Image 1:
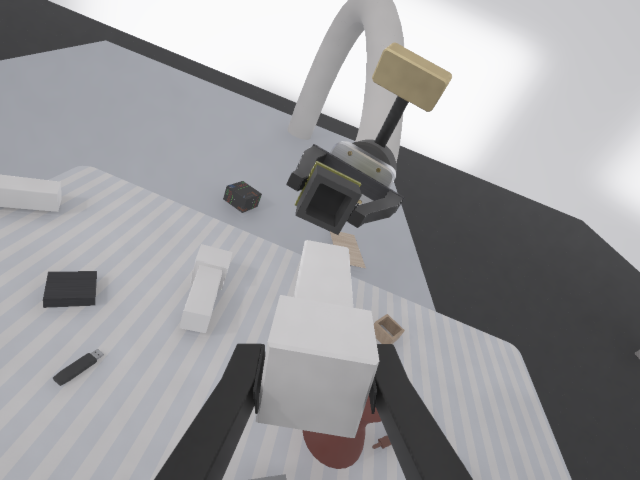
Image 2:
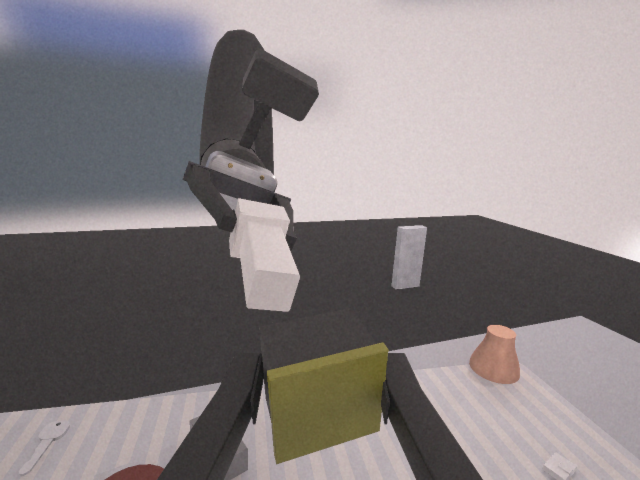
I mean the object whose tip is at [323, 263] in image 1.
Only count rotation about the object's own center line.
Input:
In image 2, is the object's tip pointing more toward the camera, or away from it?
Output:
Toward
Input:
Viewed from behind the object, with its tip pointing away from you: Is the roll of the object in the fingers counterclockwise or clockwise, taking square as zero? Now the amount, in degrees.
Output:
Clockwise, 9.6°
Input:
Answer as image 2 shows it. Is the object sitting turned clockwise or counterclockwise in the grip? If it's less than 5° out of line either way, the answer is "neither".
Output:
Counterclockwise
